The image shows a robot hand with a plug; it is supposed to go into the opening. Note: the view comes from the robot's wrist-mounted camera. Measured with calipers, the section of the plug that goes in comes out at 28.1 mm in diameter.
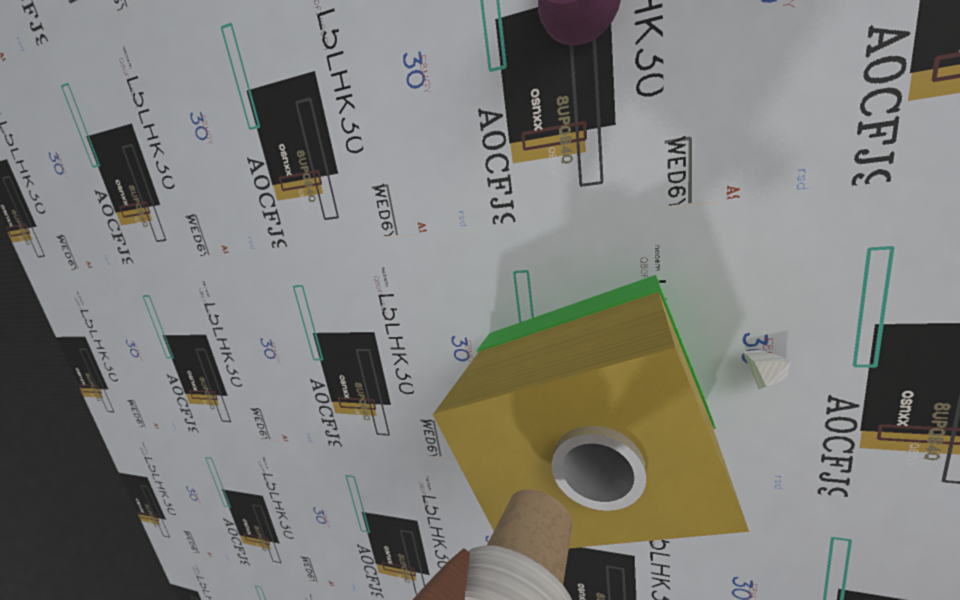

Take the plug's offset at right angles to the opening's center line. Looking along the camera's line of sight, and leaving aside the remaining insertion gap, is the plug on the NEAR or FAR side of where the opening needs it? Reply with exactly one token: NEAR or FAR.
FAR
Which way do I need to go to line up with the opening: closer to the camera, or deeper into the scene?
Closer to the camera.
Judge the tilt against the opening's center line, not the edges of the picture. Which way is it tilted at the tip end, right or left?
right
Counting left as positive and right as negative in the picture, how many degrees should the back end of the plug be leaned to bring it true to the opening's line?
-5°
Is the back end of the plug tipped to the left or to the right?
left
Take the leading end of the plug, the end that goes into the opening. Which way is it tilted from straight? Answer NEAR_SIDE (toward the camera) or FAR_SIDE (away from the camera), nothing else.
NEAR_SIDE
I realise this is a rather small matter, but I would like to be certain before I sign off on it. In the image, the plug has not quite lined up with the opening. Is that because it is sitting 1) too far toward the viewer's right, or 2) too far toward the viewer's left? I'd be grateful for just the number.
2
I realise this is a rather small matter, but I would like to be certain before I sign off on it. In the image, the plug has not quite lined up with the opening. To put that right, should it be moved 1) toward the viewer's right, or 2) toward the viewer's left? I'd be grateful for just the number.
1
